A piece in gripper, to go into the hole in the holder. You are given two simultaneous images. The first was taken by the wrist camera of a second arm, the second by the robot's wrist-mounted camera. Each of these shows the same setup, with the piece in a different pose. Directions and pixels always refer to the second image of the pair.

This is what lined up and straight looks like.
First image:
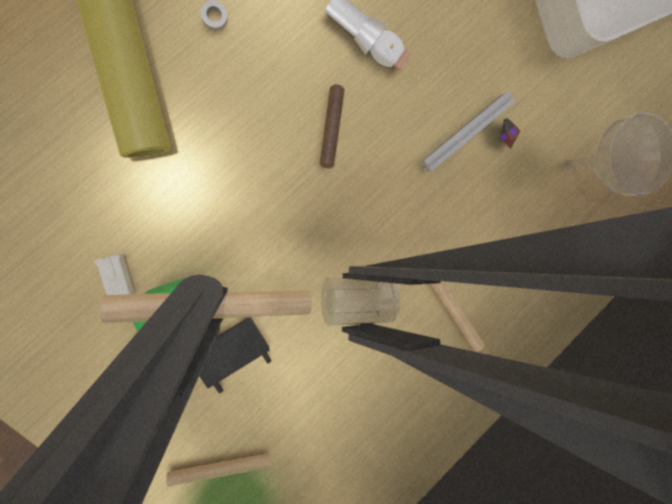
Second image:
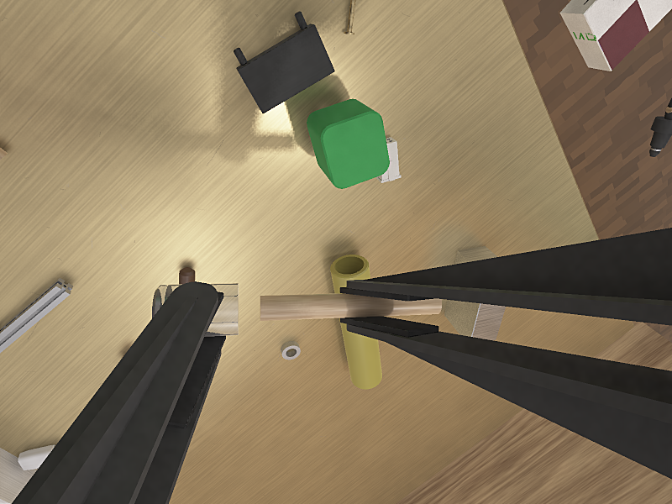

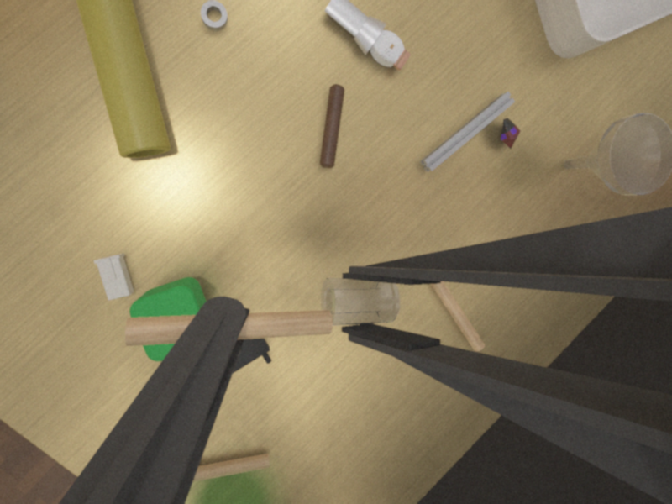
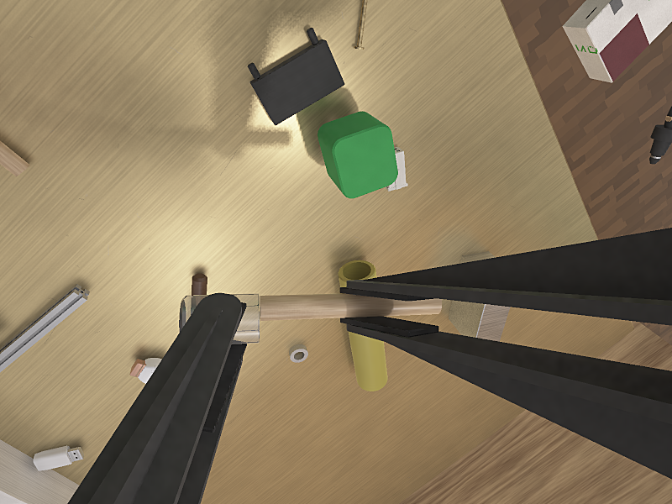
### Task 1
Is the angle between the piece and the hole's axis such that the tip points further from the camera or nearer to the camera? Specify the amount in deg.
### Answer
0.0 degrees
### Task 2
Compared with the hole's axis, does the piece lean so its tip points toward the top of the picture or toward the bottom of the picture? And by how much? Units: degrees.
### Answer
0.0 degrees
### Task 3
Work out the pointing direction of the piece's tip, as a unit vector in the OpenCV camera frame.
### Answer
[-0.98, 0.00, -0.21]
